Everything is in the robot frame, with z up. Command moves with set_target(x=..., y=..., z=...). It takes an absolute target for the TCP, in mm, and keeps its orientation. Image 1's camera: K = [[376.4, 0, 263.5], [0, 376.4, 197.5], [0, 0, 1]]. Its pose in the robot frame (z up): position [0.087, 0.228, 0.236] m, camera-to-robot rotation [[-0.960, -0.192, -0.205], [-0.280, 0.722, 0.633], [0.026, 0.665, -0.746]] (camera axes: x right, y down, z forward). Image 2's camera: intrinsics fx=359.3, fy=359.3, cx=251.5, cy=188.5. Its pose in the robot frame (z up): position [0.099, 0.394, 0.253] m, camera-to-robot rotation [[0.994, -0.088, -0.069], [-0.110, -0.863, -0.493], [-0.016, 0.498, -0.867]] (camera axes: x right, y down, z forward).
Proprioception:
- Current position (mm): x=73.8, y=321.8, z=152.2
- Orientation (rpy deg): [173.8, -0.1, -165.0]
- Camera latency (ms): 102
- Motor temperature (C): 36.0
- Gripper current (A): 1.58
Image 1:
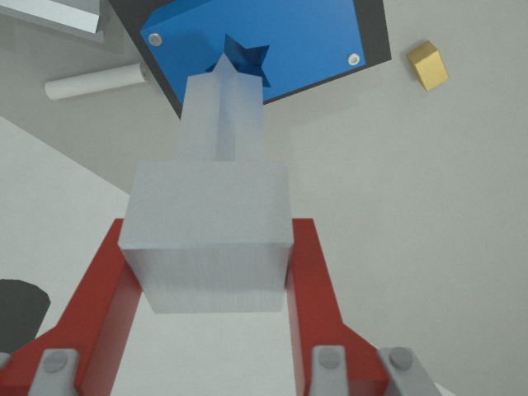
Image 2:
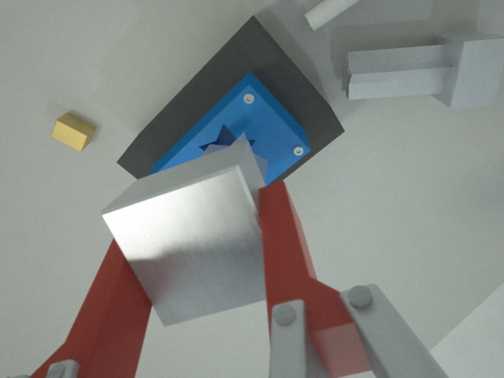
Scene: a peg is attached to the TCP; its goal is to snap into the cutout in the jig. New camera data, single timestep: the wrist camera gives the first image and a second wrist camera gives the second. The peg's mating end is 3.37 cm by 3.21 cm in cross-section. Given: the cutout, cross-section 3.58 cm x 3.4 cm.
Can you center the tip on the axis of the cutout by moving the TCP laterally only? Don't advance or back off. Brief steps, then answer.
Now at x=73.8, y=321.8, z=152.2
Move by x=-6.5, y=-2.1, z=0.0
x: 73.8 - 6.5 = 67.3
y: 321.8 - 2.1 = 319.7
z: 152.2 + 0.0 = 152.2
Answer: set_target(x=67.3, y=319.7, z=152.2)

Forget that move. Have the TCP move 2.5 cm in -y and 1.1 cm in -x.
set_target(x=62.8, y=296.8, z=152.2)
